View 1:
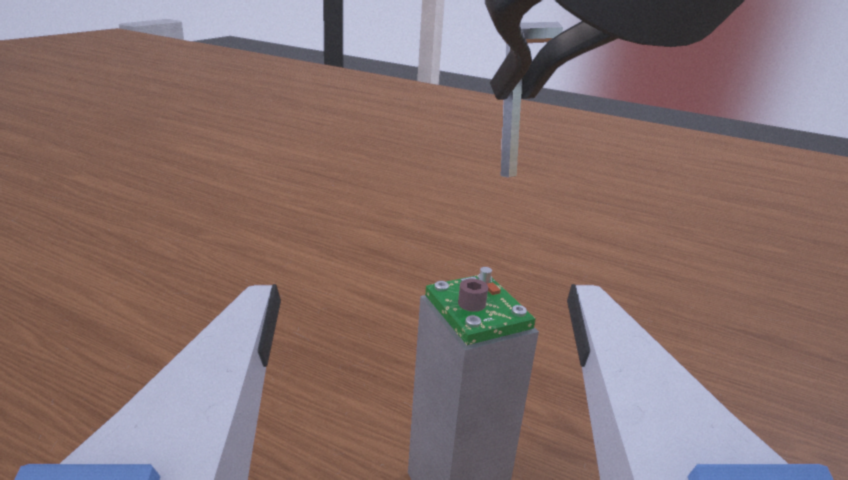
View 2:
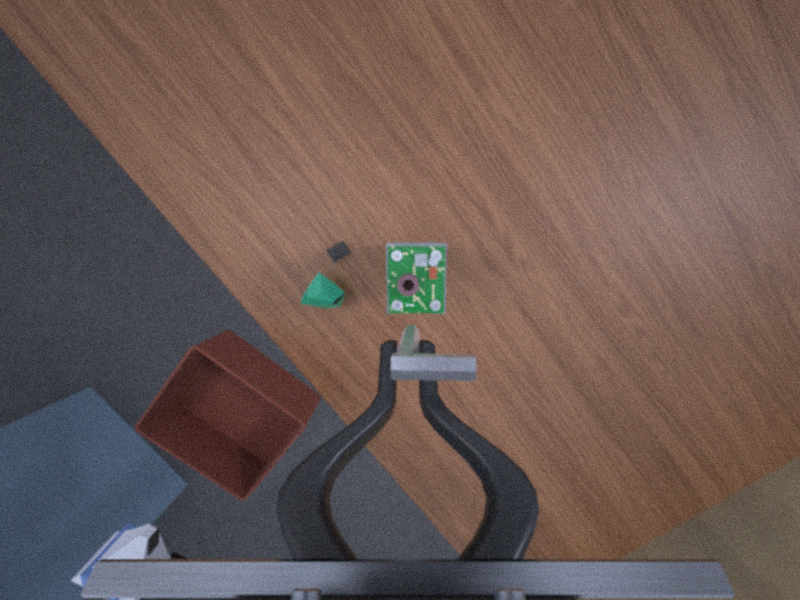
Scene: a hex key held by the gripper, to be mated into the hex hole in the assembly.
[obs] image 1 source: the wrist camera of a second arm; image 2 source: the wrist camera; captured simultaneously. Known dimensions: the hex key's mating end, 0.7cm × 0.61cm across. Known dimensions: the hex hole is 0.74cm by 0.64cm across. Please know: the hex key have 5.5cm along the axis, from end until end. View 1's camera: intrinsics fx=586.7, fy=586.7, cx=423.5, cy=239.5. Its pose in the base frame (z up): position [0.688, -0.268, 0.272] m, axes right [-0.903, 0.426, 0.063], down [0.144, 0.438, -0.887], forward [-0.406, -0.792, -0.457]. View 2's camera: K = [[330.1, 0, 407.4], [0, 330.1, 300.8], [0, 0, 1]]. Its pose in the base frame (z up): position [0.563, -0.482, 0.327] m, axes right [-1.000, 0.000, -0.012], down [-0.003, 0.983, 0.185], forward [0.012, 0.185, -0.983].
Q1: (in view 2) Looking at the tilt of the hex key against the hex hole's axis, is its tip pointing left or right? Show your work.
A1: Tip at (411, 332)
50 mm back along its center line: (405, 364)
If it were straight, that would be at (410, 383)
The difference has a component of 5.1 px left
At about 3.72 px/mm, that's 5.1 / 3.72 = 1.4 mm
Its tail end leans asin(1.4 / 50) = 2° that way, so its tip points right
Answer: right
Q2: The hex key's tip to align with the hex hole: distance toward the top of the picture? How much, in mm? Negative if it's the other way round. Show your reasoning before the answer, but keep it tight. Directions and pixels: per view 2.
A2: Tip at (411, 332), hex hole at (408, 285)
Gap along the axis ≈ 56.5 mm
Pushed straight in, it lands at (411, 305)
Its miss has a component of 19.9 px toward the bottom of the picture
Scale that way ≈ 1.69 px/mm
Offset = 19.9 / 1.69 = 11.8 mm
Answer: 11.8
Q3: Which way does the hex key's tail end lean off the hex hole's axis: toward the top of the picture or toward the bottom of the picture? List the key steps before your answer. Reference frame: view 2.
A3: Tip at (411, 332)
50 mm back along its center line: (405, 364)
If it were straight, that would be at (410, 383)
The difference has a component of 18.4 px toward the top of the picture
At about 3.5 px/mm, that's 18.4 / 3.5 = 5.3 mm
Its tail end leans asin(5.3 / 50) = 6° that way, so its tip points toward the bottom of the picture
Answer: up
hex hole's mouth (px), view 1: (474, 285)
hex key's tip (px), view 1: (508, 175)
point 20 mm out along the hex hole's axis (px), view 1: (478, 246)
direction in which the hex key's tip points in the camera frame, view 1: [0.01, 0.92, 0.38]
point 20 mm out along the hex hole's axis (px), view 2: (407, 290)
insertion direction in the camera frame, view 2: [0.01, -0.19, 0.98]
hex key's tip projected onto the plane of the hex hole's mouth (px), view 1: (491, 298)
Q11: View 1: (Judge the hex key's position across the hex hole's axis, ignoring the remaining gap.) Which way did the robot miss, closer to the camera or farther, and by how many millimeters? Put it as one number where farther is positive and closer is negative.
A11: -8.8 mm
